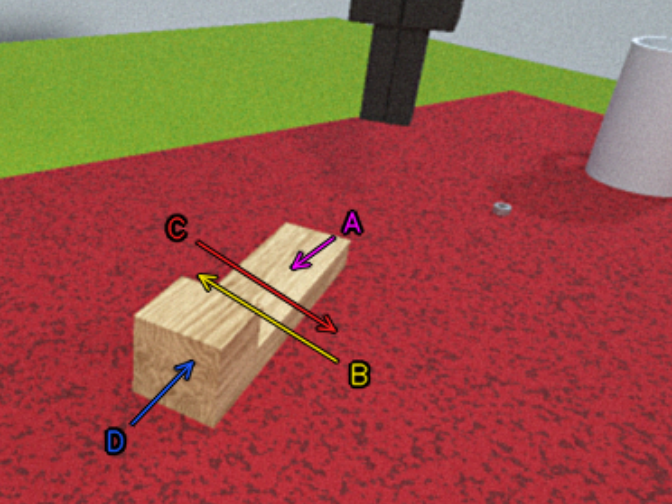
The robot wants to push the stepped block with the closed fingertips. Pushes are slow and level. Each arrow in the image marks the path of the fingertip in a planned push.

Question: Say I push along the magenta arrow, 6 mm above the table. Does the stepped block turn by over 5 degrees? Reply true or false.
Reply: false
